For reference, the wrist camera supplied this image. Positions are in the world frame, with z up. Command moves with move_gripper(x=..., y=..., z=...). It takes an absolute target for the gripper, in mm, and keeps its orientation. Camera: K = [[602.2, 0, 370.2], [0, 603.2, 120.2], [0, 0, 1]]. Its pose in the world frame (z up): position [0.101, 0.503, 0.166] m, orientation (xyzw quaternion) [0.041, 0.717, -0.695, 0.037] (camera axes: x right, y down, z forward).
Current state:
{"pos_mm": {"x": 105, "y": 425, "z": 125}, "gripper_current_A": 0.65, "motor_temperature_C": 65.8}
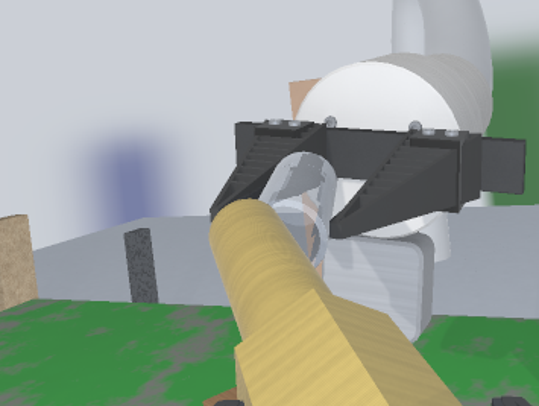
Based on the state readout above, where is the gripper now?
{"x": 105, "y": 425, "z": 125}

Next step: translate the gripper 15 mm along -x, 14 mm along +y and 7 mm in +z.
move_gripper(x=90, y=439, z=132)

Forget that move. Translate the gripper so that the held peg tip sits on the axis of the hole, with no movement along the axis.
move_gripper(x=97, y=424, z=121)
